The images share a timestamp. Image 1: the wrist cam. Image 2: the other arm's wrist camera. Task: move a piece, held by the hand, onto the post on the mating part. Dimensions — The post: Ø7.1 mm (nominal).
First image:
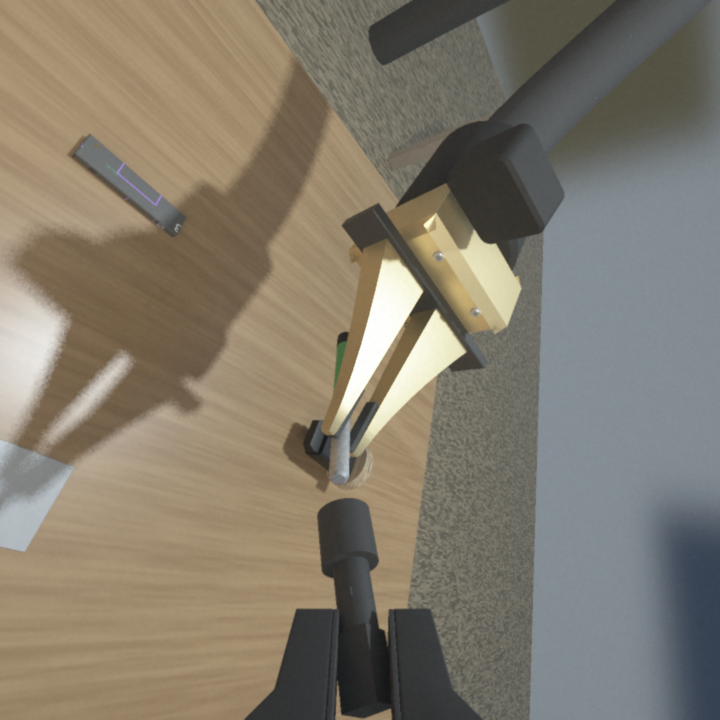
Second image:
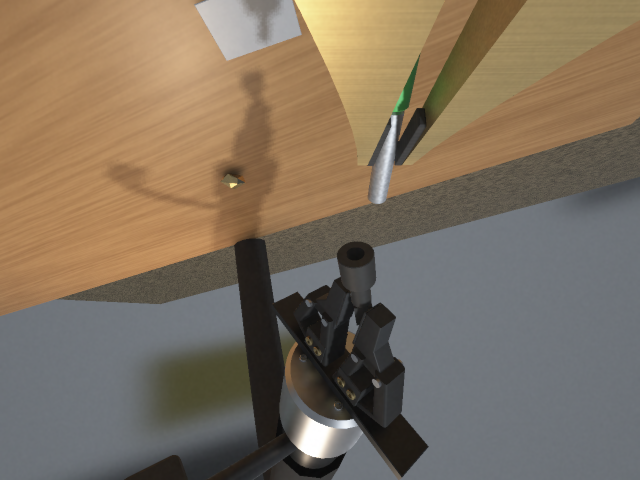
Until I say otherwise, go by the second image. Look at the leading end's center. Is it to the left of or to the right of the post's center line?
Left
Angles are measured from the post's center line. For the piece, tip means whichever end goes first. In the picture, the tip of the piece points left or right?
left
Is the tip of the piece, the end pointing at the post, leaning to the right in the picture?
No
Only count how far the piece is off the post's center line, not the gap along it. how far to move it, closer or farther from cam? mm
farther, 9.7 mm
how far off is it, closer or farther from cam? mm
closer, 9.7 mm
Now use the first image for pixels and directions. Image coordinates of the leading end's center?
[343, 512]
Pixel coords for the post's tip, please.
[338, 479]
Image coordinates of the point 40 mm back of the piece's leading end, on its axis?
[365, 674]
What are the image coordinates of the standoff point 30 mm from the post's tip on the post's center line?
[334, 560]
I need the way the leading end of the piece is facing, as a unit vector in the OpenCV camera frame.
[-0.16, -0.63, 0.76]
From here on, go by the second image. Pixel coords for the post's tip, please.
[376, 199]
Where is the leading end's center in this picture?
[355, 253]
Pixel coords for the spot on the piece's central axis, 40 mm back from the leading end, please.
[362, 309]
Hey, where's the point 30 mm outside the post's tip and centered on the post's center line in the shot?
[366, 252]
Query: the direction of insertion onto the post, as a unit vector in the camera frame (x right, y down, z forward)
[0.00, -0.70, -0.71]
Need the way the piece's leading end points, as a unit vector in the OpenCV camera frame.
[-0.18, -0.73, -0.66]
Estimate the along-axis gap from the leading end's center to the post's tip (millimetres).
21.4 mm
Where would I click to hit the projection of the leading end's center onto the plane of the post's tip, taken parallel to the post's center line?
[360, 214]
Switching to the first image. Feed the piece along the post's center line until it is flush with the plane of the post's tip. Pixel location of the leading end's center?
[345, 458]
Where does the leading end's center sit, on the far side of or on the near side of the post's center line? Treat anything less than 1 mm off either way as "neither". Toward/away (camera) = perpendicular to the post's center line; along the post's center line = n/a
Near side
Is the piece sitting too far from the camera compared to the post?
No
